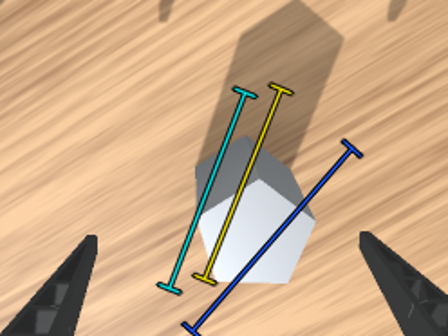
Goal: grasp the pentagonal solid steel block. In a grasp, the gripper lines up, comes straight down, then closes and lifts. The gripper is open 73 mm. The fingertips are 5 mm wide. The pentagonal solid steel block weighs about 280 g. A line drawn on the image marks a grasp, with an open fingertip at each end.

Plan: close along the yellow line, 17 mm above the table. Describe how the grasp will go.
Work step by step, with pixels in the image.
Open fingertips: [204, 279] and [281, 89]
Way in: clear.
The fingers overlap it by 28 mm from their tips.
Width at the pads: 34 mm
Once gripped, the pads press on it head-on.
Weight: about 280 g
Center of mass: [247, 207], 3 mm horizontally from the middle of where it's gripped
The pads can hold that.
Answer: It's held firmly, and lifts cleanly.
